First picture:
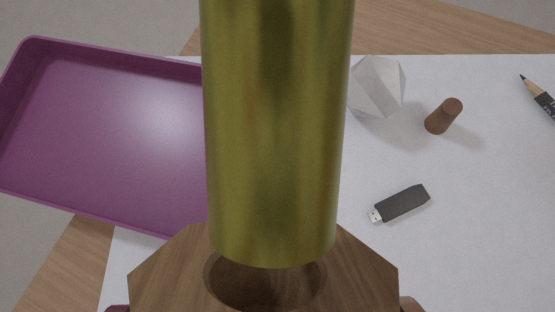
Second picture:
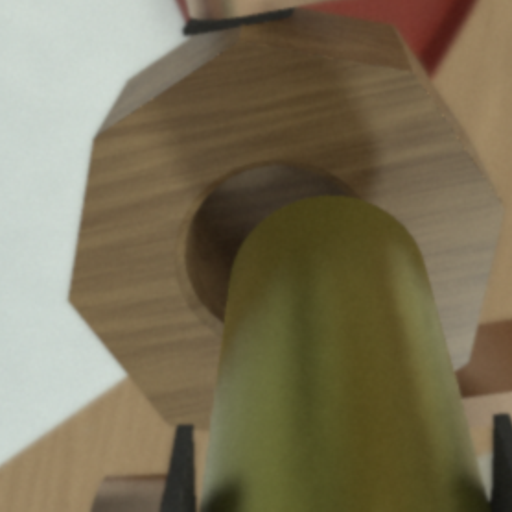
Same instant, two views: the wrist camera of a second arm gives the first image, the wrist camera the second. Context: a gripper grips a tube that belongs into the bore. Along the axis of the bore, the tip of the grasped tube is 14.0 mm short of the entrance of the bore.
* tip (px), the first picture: (272, 229)
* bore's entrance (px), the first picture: (265, 267)
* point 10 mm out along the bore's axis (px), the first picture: (265, 229)
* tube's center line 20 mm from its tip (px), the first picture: (274, 131)
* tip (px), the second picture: (329, 289)
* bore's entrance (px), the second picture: (277, 257)
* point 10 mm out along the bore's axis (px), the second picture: (276, 291)
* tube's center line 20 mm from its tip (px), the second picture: (334, 376)
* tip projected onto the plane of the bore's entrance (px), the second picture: (326, 241)
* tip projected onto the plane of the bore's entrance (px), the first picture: (270, 288)

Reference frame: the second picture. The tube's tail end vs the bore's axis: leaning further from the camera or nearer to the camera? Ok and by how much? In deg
0°

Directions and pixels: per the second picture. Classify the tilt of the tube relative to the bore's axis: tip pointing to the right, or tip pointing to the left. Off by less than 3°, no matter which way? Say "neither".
neither

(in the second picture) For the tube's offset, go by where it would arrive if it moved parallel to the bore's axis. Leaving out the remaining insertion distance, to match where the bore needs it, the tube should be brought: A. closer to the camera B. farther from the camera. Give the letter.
B

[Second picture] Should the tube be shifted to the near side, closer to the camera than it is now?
No

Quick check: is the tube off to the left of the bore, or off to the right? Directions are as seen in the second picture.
It's off to the right.
